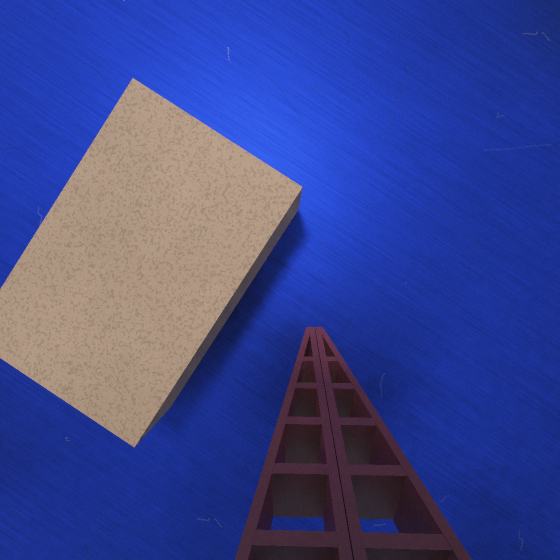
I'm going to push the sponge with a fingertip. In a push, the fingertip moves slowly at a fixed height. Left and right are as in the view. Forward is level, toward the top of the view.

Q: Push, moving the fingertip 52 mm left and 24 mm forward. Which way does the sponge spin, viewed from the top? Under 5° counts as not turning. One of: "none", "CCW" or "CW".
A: none
